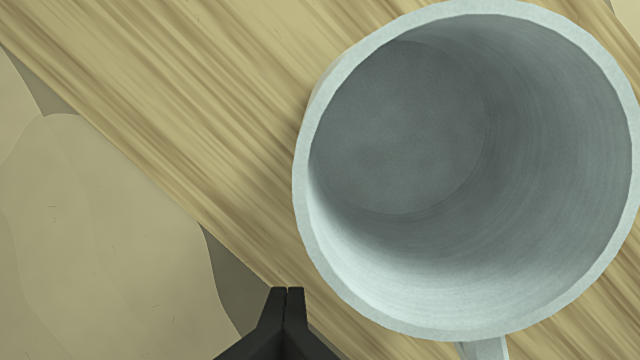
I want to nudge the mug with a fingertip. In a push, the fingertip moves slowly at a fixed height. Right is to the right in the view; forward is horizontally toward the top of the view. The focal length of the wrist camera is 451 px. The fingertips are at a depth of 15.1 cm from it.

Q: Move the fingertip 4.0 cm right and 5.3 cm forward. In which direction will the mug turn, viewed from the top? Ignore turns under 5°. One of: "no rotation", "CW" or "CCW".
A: CW

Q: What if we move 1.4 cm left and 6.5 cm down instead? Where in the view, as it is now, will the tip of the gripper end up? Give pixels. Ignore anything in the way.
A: (266, 236)

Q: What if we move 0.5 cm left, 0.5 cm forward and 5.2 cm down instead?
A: (283, 235)

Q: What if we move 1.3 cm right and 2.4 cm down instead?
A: (326, 273)
